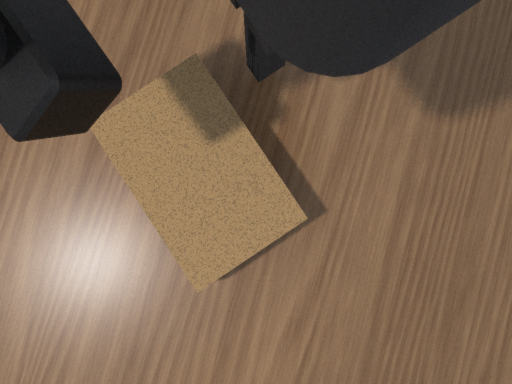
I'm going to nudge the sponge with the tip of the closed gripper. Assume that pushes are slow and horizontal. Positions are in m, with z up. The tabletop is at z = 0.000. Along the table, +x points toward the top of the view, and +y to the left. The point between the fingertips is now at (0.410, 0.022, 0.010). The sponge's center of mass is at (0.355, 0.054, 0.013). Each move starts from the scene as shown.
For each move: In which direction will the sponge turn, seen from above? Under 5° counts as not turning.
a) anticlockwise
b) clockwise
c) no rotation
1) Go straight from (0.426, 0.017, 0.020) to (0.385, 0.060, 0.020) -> a
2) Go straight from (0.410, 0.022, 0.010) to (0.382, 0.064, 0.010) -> a
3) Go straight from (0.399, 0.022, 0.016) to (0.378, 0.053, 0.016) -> a
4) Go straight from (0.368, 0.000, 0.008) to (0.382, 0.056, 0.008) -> a
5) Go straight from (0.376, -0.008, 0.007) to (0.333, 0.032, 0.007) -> b
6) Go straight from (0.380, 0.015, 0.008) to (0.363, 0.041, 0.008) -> c
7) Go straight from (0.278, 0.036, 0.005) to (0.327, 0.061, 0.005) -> b
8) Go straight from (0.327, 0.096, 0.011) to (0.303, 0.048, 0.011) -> a
